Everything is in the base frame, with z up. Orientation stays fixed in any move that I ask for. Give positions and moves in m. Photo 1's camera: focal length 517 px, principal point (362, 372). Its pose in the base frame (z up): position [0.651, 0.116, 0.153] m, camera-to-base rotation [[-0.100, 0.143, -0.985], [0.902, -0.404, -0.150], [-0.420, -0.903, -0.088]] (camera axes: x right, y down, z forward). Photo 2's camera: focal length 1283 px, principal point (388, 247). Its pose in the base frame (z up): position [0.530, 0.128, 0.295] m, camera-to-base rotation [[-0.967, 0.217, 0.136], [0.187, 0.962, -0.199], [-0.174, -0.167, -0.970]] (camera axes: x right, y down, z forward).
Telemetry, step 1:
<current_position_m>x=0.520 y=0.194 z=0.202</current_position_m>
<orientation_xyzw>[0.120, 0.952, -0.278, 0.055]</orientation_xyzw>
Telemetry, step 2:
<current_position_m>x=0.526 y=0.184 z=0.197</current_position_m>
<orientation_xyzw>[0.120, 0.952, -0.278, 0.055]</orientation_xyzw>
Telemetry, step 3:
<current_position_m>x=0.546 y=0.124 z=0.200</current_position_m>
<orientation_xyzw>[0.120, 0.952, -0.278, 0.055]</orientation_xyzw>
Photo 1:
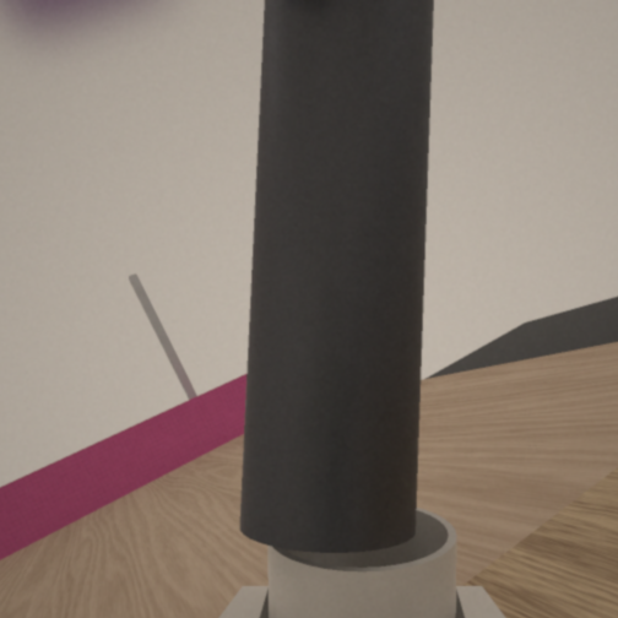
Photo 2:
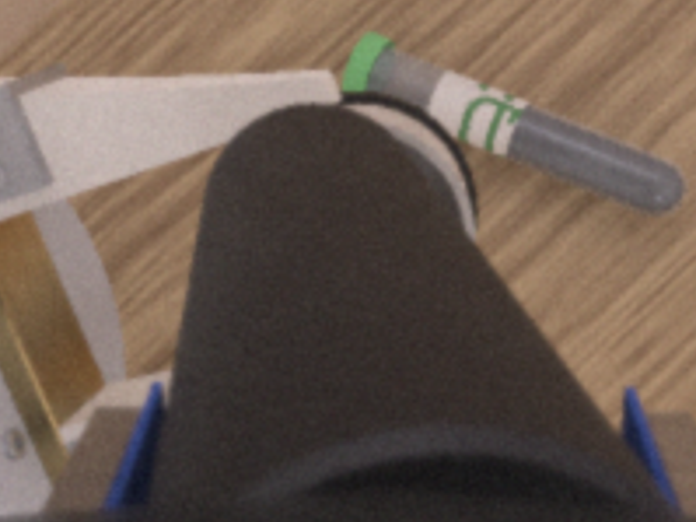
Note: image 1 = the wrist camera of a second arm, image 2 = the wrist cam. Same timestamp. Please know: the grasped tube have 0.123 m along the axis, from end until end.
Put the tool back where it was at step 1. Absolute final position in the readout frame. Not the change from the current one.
x=0.520 y=0.194 z=0.202
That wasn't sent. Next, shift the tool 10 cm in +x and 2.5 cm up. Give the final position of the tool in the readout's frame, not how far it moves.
x=0.646 y=0.124 z=0.225
